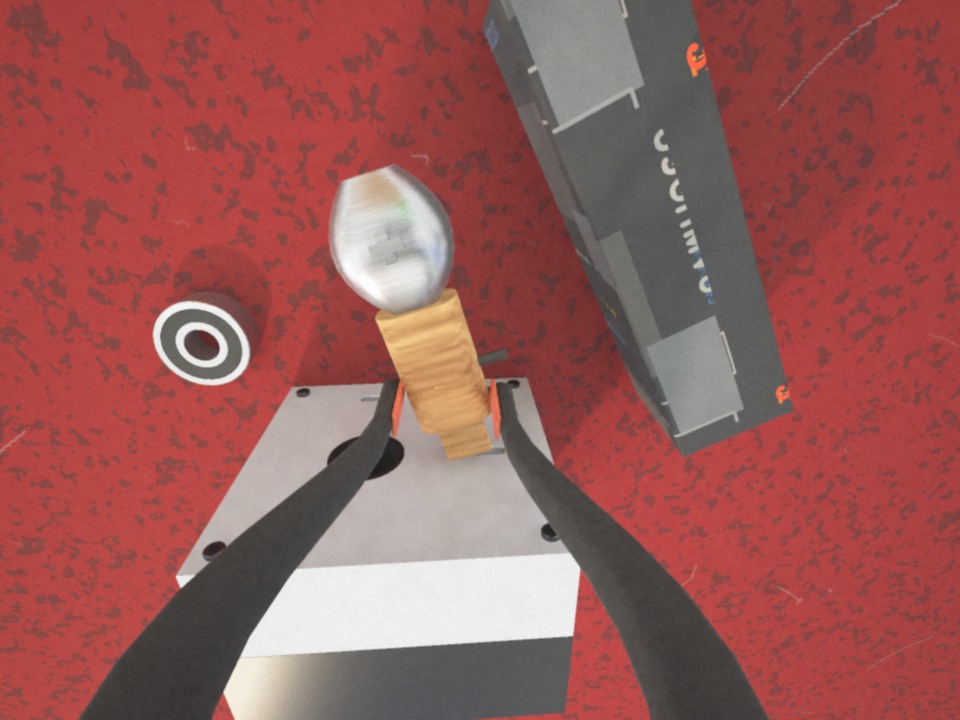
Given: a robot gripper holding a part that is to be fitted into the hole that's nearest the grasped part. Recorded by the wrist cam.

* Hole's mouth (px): [481, 450]
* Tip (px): [470, 453]
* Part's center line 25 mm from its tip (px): [441, 375]
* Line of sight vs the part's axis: 54°
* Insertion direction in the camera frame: [0.02, 0.90, 0.43]
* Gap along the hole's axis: 2.2 mm
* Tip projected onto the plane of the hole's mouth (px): [470, 459]
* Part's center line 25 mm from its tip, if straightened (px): [467, 371]
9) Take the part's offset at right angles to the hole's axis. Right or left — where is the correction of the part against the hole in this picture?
Right
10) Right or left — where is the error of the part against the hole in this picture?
Left
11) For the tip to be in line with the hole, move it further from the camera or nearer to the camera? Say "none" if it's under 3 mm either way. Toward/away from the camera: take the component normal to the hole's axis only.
Further
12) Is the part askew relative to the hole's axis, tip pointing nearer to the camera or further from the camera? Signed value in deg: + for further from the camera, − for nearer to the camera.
1
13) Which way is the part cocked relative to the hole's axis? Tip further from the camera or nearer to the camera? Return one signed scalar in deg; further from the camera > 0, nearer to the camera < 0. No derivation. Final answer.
1
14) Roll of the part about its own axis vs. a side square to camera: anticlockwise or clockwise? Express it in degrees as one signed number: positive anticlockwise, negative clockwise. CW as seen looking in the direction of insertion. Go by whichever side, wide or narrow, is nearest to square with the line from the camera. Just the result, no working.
-11
